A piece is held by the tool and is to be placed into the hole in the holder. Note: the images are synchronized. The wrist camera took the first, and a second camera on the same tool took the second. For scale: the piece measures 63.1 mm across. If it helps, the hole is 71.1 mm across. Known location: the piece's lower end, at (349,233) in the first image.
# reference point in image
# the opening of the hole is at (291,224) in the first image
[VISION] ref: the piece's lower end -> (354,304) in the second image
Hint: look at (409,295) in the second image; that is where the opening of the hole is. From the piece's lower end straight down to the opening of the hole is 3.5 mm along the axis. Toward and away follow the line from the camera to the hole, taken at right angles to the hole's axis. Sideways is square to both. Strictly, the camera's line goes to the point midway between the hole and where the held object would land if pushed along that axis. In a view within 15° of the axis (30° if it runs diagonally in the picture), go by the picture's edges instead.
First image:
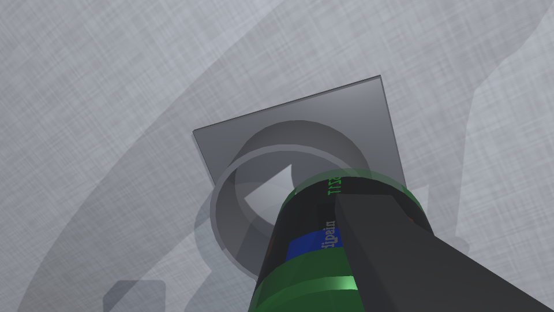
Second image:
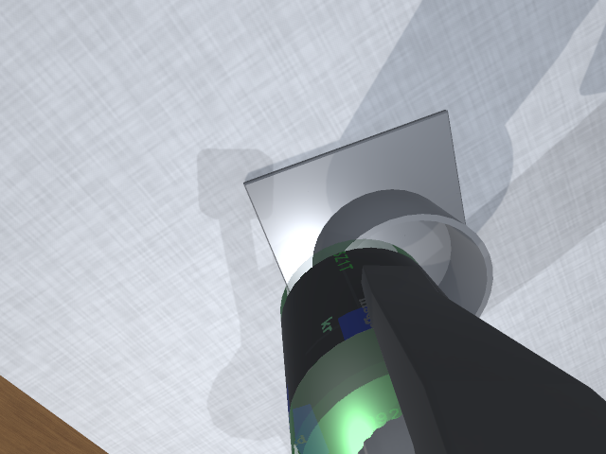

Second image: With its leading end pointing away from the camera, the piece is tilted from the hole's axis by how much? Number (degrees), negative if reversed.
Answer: 0
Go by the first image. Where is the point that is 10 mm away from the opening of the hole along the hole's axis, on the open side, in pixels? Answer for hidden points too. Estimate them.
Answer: (288,237)
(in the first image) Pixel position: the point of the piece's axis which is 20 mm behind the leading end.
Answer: (350,264)
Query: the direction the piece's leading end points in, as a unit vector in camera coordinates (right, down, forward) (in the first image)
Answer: [0.17, -0.37, 0.91]
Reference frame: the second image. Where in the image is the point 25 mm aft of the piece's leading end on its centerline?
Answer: (371,345)
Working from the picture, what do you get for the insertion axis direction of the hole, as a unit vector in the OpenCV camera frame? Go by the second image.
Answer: [-0.11, -0.38, 0.92]
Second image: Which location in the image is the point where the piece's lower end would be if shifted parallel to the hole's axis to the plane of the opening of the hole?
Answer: (352,300)
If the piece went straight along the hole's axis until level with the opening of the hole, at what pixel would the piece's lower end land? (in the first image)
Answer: (349,229)
